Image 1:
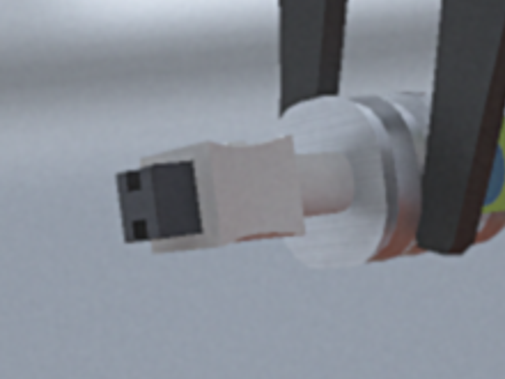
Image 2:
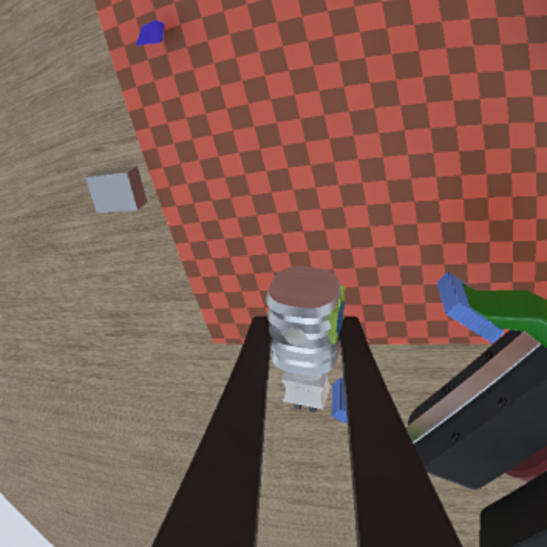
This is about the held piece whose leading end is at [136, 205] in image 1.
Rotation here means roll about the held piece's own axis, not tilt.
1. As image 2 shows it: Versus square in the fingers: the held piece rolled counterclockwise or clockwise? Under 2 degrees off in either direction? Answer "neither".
clockwise
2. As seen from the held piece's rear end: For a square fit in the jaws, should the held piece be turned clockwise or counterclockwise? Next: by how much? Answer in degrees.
counterclockwise, 15 degrees
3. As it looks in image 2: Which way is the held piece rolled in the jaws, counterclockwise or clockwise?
clockwise
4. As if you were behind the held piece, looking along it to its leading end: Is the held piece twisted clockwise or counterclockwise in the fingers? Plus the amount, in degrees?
clockwise, 15 degrees
